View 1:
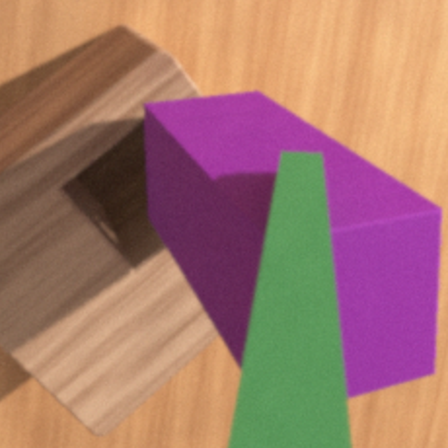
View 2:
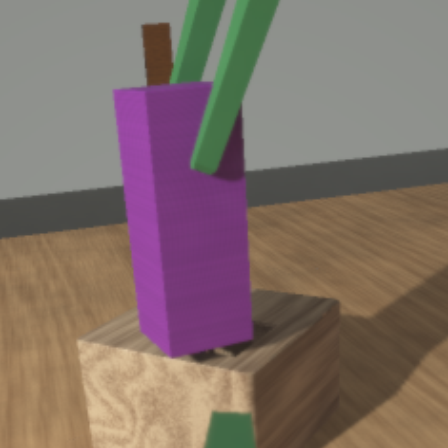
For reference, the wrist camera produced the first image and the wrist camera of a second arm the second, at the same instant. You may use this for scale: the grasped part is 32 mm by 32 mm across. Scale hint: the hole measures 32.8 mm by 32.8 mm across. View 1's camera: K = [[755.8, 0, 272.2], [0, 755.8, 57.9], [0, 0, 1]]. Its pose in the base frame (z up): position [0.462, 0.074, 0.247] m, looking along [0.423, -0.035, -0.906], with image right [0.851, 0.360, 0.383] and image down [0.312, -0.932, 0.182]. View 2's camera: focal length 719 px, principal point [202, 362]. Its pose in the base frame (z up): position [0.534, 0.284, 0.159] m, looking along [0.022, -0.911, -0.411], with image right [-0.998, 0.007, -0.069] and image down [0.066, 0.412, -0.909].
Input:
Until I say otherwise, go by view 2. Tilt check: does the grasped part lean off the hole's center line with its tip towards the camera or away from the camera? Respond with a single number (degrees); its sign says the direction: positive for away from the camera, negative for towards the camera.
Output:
-0.7

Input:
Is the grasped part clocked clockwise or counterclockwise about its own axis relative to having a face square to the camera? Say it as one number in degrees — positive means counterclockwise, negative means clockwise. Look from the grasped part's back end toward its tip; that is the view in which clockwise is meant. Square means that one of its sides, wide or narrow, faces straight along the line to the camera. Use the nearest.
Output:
21.8

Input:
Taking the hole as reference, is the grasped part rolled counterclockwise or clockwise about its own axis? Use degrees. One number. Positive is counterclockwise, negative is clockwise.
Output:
-33.7

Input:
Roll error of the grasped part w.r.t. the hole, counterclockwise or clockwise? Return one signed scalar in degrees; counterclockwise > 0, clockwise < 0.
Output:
-33.7

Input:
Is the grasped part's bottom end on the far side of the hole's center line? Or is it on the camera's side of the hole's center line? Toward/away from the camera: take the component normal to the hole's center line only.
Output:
camera's side

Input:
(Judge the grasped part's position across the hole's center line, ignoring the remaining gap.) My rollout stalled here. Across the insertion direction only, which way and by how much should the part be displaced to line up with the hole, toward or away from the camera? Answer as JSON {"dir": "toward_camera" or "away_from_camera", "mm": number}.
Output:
{"dir": "away_from_camera", "mm": 15.9}

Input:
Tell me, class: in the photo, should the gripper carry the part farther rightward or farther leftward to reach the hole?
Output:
It should carry it farther rightward.

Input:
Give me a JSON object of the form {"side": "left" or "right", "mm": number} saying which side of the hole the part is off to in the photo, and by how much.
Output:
{"side": "left", "mm": 9.3}
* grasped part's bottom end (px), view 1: [203, 153]
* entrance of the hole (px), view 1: [146, 191]
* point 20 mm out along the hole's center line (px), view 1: [165, 218]
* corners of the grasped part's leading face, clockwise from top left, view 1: [143, 102], [257, 90], [259, 198], [148, 217]
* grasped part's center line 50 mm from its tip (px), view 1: [273, 225]
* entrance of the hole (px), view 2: [219, 333]
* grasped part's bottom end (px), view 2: [194, 335]
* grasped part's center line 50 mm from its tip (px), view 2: [184, 201]
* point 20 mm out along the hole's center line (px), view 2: [215, 285]
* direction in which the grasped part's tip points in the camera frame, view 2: [0.07, 0.91, 0.40]
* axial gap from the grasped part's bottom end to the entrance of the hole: 0.0064 m
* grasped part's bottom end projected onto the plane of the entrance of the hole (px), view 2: [196, 351]
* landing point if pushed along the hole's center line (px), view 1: [196, 146]
